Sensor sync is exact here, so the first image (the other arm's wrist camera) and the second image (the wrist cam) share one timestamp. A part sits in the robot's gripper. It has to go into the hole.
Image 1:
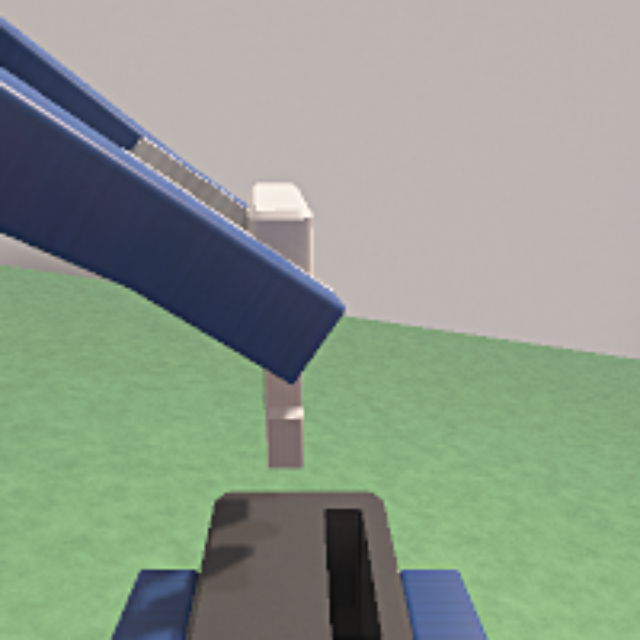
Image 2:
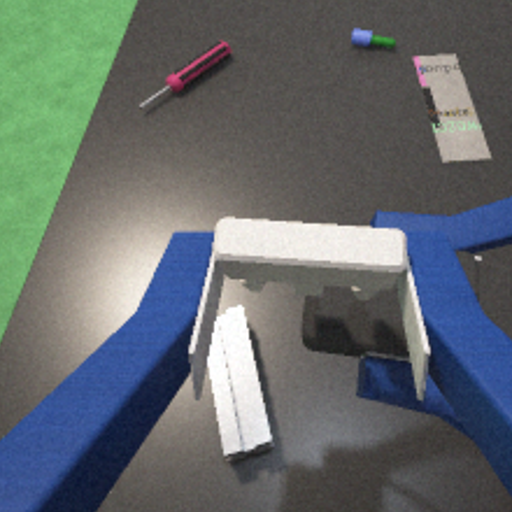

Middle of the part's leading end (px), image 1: [281, 429]
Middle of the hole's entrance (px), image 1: [349, 565]
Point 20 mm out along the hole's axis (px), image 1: [352, 442]
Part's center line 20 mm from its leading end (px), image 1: [279, 316]
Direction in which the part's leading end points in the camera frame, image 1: [0.01, 0.93, 0.37]
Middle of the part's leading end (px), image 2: [309, 284]
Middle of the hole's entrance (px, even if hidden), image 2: [398, 268]
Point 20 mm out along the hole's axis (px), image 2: [409, 248]
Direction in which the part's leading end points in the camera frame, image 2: [0.00, 0.48, 0.88]
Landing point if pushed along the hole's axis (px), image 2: [309, 294]
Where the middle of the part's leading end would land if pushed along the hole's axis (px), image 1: [282, 491]

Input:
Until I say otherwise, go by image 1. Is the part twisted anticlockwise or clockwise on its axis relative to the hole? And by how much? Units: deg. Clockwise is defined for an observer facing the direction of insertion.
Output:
3 degrees anticlockwise

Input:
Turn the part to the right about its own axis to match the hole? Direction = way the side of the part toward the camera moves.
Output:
No

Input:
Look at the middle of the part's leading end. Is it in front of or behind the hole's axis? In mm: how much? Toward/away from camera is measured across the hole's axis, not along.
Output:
23.7 mm behind

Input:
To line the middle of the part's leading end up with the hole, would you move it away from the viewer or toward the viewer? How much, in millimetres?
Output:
23.7 mm toward

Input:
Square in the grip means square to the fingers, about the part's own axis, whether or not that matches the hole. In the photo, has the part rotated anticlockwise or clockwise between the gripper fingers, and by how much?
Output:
It has rotated 4° clockwise between the fingers.

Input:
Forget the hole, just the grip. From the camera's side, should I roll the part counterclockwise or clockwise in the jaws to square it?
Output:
counterclockwise

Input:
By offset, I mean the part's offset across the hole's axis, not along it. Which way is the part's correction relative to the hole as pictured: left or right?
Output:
Right

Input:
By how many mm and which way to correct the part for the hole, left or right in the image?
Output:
10.9 mm right

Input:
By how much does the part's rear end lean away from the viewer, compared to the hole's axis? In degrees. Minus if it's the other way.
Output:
0

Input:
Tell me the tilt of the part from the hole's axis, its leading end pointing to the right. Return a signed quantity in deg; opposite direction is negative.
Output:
+1

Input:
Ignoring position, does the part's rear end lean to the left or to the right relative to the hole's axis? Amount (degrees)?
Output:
1 degree left

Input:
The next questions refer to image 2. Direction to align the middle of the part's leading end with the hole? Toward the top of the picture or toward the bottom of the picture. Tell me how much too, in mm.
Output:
7.3 mm up

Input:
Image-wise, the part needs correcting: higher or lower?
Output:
Higher
